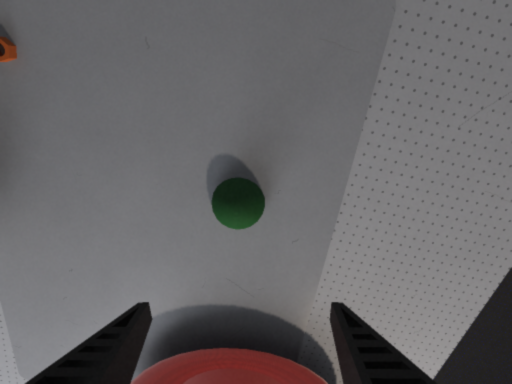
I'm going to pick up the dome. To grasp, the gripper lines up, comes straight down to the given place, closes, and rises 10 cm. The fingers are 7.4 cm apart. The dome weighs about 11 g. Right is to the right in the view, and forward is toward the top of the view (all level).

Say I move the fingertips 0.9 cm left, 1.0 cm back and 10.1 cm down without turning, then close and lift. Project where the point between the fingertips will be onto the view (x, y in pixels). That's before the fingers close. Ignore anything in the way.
[237, 216]

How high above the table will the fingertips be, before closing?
1.4 cm

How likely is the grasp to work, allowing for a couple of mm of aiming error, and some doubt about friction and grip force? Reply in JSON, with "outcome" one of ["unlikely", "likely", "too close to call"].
{"outcome": "unlikely"}
